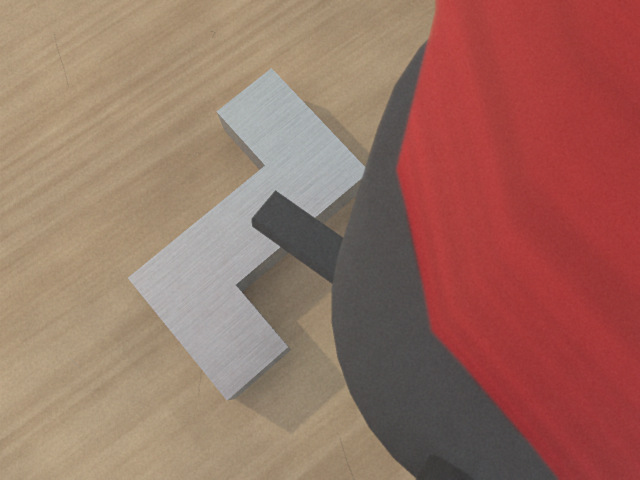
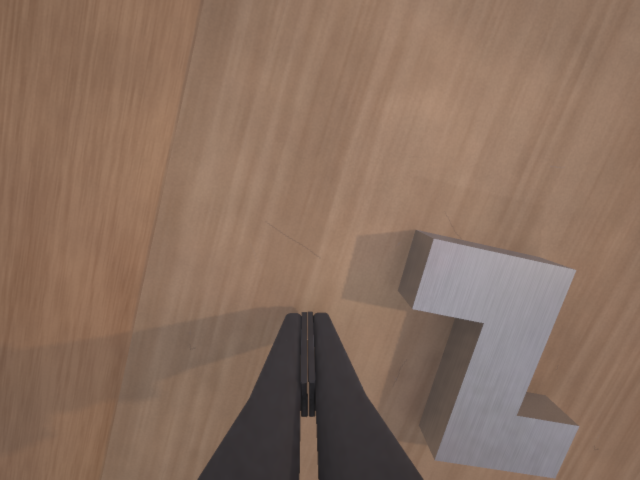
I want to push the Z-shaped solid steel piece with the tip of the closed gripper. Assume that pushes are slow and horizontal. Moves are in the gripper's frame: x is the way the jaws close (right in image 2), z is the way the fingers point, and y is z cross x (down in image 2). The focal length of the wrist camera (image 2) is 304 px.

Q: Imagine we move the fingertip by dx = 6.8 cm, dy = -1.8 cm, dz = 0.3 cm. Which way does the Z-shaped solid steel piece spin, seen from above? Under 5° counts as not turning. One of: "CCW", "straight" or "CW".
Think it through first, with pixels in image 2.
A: The push goes from (307, 326) to (483, 279).
In image 2, it goes mostly right.
The center of mass is at (487, 357).
The push's line passes above the center of mass.
Pushing right, above the center of mass, turns it clockwise.
Answer: CW
